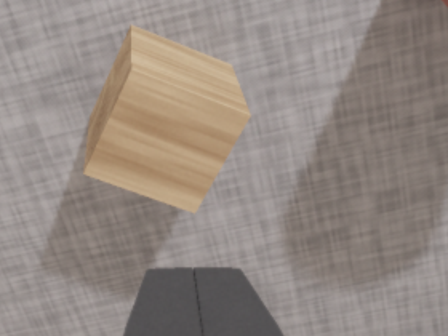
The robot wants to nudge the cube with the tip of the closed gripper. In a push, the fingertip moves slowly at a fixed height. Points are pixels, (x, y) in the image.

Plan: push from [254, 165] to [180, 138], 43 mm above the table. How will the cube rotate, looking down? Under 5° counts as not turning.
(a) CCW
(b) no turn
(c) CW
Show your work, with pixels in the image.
In the image, it goes mostly left.
The center of mass is at [162, 116]. Projected to the push's height, it's at [163, 133].
The push's line passes through the center of mass.
Pushing left, through the center of mass, slides it with almost no turn.
Answer: b
